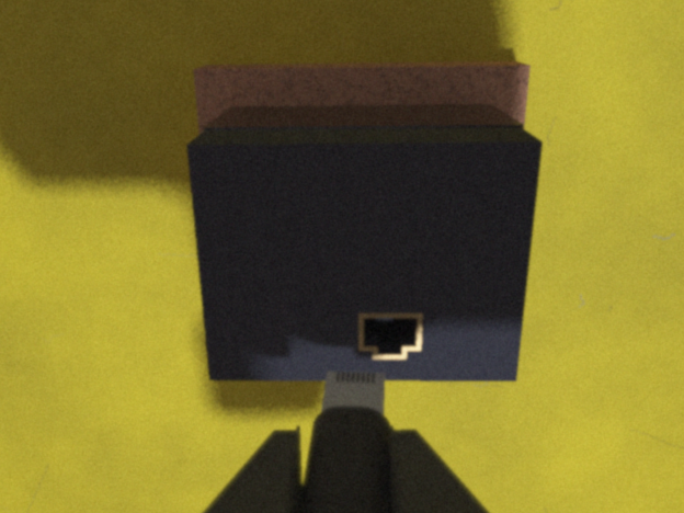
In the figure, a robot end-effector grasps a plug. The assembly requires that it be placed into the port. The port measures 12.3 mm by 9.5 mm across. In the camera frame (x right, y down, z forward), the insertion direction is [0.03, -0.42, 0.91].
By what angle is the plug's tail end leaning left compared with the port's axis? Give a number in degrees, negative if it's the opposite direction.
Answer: +3
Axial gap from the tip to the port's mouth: 21.8 mm
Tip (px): [356, 384]
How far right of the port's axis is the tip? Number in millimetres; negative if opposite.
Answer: -8.0
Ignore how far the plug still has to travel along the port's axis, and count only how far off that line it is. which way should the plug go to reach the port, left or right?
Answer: right
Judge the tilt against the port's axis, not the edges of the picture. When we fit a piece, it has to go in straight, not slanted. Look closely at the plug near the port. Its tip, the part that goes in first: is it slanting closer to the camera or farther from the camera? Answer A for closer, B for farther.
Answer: A
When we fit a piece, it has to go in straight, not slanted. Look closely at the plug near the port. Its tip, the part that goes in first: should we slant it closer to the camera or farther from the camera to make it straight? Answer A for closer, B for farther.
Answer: B
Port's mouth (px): [390, 332]
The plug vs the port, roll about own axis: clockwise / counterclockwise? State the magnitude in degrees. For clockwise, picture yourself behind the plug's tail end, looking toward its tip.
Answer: 0 degrees
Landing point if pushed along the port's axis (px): [355, 339]
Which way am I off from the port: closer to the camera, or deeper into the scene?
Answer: Deeper into the scene.
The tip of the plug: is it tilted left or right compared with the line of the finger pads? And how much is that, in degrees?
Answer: 4 degrees right
